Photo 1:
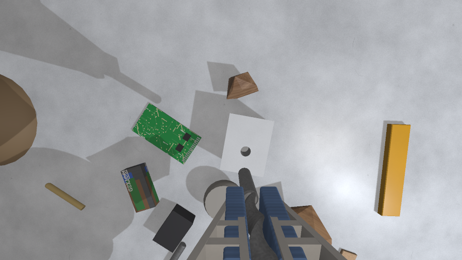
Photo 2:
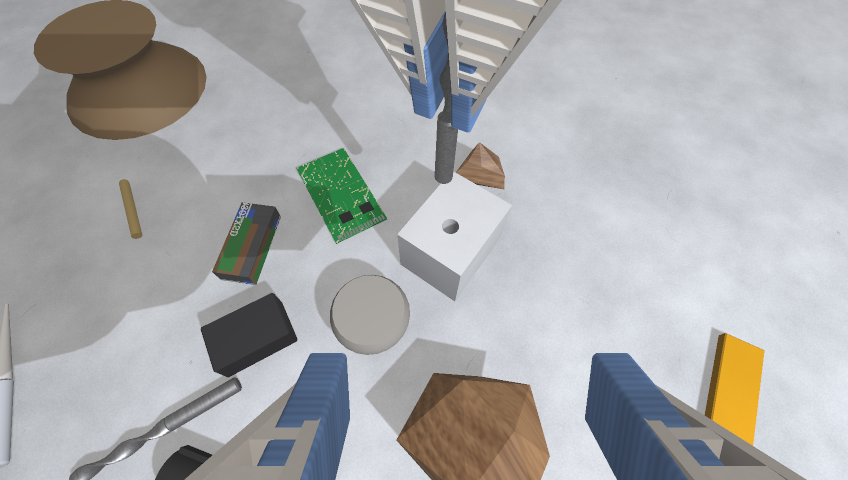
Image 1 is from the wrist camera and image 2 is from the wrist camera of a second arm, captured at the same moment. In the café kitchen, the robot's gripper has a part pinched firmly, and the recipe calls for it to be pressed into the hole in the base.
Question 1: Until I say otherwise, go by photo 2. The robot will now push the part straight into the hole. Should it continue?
No. Shift the part 0.56 cm right and 0.28 cm away from the camera. Then push it straight in.
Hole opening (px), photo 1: (245, 151)
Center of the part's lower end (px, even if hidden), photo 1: (244, 173)
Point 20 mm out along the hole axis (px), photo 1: (247, 156)
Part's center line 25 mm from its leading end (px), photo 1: (247, 189)
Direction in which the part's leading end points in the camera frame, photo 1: [0.00, -0.09, 1.00]
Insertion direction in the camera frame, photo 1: [0.00, -0.09, 1.00]
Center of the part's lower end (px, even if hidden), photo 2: (443, 177)
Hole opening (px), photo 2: (450, 226)
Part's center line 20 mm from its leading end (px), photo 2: (446, 146)
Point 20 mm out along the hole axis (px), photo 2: (453, 206)
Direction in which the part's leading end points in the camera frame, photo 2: [-0.01, 0.48, 0.87]
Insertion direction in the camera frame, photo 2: [-0.01, 0.48, 0.87]
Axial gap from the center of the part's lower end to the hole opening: 4.59 cm
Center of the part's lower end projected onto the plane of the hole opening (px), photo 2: (439, 229)
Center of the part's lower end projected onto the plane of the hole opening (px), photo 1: (240, 156)
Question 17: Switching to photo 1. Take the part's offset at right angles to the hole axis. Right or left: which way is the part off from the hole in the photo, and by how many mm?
Left, 4.4 mm
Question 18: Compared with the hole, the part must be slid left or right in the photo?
Right
